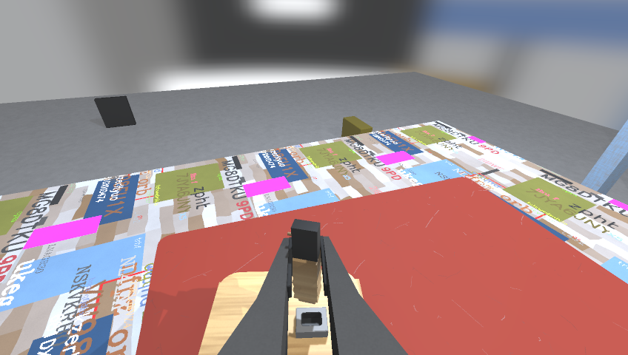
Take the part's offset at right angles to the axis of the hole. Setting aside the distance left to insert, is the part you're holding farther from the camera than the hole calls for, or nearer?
Farther
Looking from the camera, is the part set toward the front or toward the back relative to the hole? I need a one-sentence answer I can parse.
It is set toward the back.
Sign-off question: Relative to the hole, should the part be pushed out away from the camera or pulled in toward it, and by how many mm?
In toward the camera, 4.1 mm
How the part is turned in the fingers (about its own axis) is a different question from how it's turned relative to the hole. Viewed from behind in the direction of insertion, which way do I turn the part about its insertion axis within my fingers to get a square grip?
Anticlockwise
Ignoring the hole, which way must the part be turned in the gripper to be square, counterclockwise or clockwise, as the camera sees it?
It must be turned counterclockwise in the gripper.
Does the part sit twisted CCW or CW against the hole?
It sits twisted 16° CW.
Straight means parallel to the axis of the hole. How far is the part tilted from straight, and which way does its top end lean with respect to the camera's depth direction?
2 degrees, top end away from the camera
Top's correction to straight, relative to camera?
2° toward the camera.
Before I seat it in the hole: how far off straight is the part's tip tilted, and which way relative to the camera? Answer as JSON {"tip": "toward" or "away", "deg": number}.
{"tip": "toward", "deg": 2}
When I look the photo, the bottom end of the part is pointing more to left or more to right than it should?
right
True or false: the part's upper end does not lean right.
true
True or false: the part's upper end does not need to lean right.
false
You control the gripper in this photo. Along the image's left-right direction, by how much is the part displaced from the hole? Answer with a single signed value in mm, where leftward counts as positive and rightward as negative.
+2.4 mm
